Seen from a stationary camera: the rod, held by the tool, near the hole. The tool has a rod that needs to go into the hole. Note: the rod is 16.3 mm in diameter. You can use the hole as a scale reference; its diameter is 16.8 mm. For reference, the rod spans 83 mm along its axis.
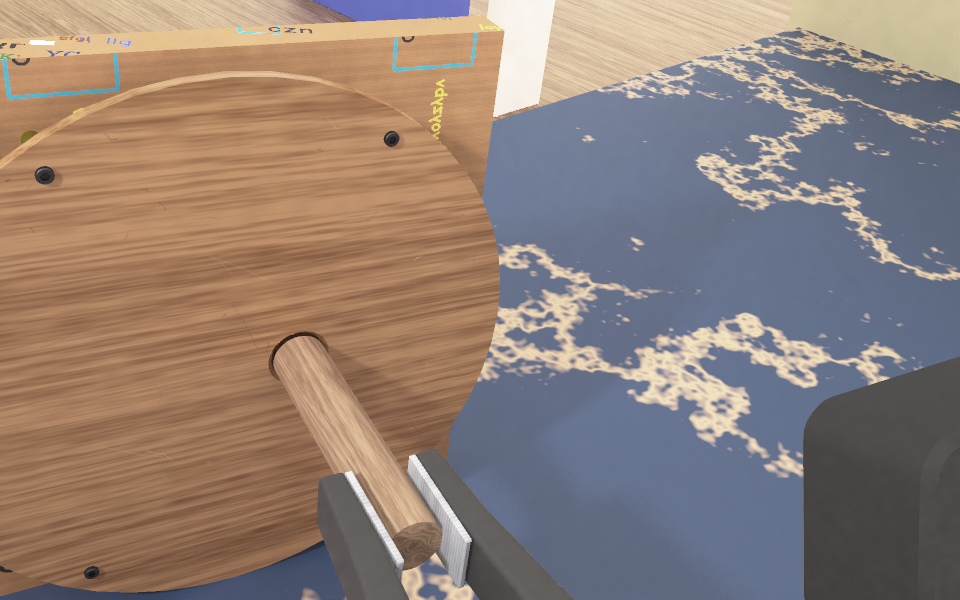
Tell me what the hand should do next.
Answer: It's lined up and straight, so push it straight in.
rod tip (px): x=299, y=358
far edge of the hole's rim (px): x=309, y=374
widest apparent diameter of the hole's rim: 55 px
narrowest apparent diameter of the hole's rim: 41 px
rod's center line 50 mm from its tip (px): x=361, y=461
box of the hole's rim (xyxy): [272, 334, 324, 379]
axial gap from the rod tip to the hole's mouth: 0 mm
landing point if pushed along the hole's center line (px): x=298, y=357
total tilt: 0°
